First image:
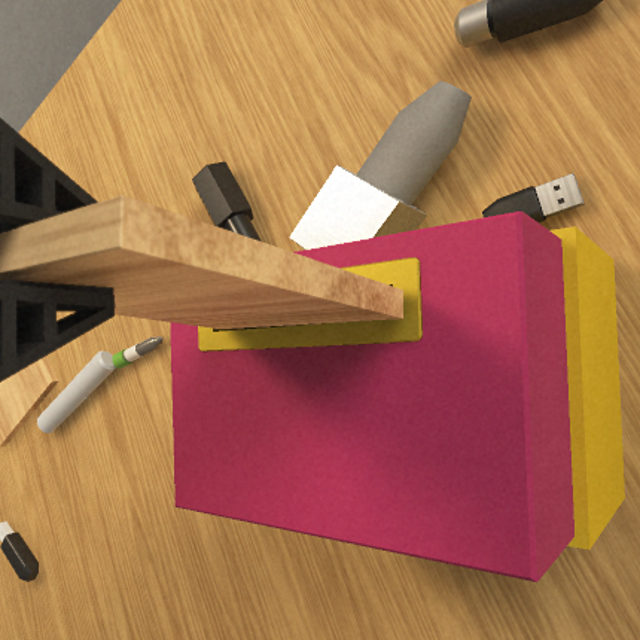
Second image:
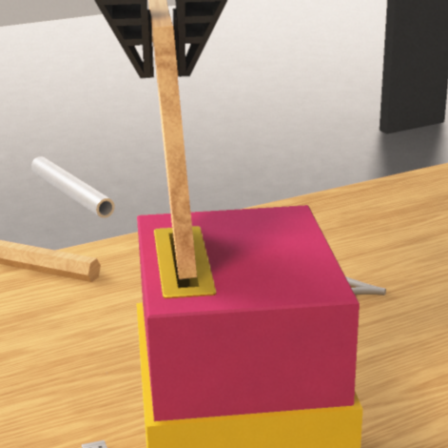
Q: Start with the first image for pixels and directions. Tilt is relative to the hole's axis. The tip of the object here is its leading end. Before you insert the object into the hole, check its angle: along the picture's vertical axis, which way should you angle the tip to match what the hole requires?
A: Up

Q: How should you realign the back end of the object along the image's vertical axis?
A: Tilt it down

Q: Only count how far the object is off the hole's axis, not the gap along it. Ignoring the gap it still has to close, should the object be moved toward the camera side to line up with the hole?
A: No

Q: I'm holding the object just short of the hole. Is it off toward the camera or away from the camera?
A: It's off toward the camera.
